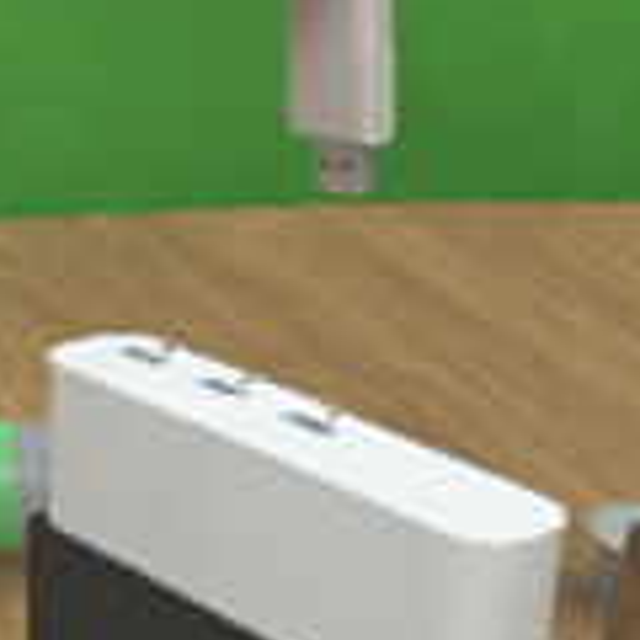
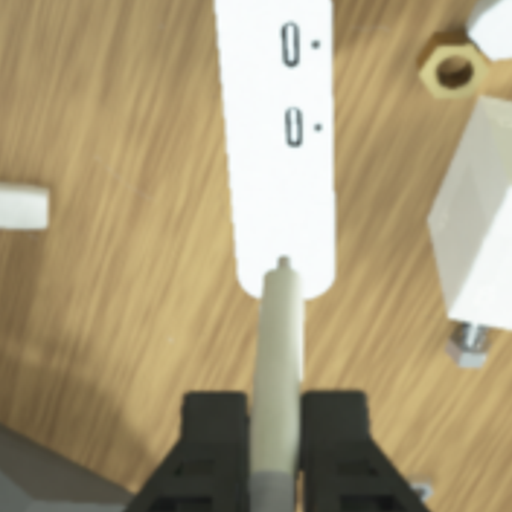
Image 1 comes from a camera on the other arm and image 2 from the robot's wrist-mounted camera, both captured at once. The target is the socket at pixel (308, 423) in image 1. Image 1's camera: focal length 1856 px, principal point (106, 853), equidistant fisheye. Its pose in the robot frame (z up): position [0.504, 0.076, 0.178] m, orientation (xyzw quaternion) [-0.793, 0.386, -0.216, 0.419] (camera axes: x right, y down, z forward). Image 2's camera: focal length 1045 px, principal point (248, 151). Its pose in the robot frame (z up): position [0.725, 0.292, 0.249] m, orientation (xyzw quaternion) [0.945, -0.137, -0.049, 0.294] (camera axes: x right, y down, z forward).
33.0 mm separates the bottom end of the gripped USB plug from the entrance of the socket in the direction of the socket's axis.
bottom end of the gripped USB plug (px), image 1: (342, 190)
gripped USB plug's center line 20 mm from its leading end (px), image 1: (338, 29)
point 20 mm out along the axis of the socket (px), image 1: (318, 277)
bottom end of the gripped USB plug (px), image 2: (284, 274)
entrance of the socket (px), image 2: (294, 127)
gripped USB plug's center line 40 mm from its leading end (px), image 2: (273, 476)
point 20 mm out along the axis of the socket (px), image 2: (297, 195)
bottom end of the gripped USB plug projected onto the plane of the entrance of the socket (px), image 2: (281, 153)
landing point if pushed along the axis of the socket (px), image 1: (325, 439)

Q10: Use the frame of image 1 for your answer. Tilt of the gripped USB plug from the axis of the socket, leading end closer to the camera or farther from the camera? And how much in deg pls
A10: closer, 1°

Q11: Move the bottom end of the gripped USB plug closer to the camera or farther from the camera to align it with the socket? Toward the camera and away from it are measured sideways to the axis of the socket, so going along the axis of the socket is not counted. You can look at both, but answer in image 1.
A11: farther

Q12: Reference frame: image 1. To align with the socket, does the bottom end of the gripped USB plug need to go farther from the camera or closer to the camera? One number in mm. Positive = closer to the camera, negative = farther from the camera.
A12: -5.5

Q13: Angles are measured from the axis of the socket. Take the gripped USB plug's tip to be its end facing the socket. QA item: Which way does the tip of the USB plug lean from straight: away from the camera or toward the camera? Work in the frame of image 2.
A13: The tip leans 4° away from the camera.

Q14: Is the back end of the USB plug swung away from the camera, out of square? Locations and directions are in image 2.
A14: No
